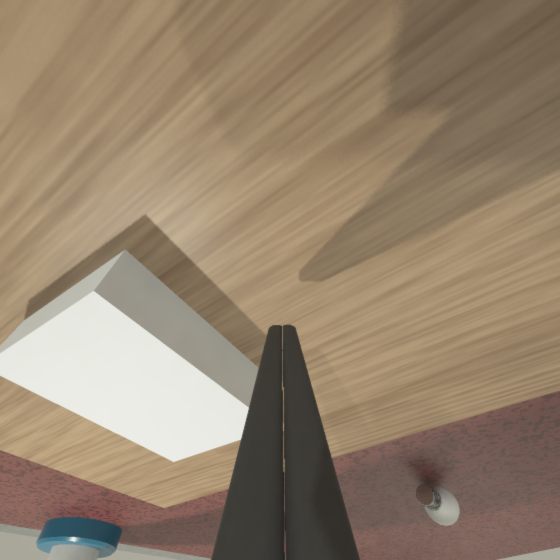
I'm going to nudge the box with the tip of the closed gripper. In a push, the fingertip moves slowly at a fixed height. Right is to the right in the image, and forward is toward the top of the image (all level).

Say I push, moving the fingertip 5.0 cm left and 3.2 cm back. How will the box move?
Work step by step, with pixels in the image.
The push goes from (282, 328) to (181, 373).
In the image, it goes mostly left.
The center of mass is at (154, 376). Projected to the push's height, it's at (149, 388).
The push's line passes through the center of mass.
Pushing left, through the center of mass, slides it with almost no turn.
Answer: It slides along with almost no turn.
